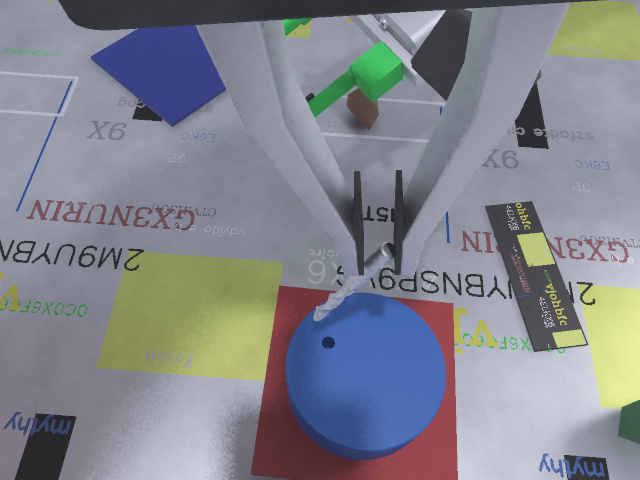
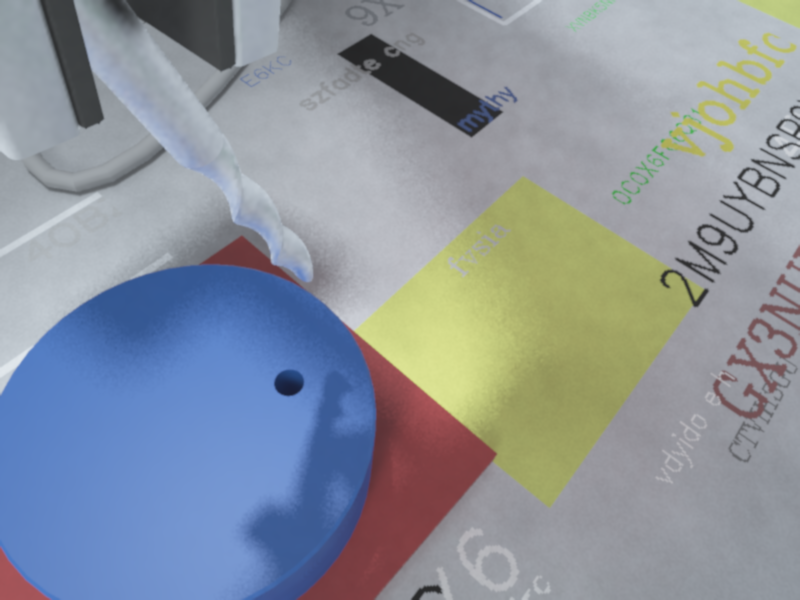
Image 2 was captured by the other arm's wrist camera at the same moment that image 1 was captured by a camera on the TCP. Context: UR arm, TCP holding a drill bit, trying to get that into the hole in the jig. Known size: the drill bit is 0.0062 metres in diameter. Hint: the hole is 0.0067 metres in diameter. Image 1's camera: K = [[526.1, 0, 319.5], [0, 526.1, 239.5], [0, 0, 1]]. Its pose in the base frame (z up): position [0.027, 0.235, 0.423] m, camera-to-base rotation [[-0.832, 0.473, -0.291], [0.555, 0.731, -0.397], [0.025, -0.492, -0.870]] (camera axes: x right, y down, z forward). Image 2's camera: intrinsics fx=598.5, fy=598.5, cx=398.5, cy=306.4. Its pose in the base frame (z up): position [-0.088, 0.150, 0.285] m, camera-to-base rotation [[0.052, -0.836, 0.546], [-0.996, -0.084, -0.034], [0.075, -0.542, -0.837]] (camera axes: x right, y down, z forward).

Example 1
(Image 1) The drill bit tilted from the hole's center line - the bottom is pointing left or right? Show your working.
Bottom at (316, 315)
50 mm back along its center line: (364, 272)
If it were straight, that would be at (319, 265)
The difference has a component of 45.2 px right
At about 2.69 px/mm, that's 45.2 / 2.69 = 16.8 mm
Its tail end leans asin(16.8 / 50) = 20° that way, so its bottom points left
Answer: left
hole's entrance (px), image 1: (328, 342)
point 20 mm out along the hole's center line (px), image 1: (329, 329)
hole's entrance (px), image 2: (289, 382)
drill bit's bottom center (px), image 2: (301, 269)
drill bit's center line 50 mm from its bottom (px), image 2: (148, 85)
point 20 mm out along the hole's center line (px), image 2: (281, 338)
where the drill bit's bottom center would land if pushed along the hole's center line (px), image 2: (311, 363)
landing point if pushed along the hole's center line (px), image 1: (315, 341)
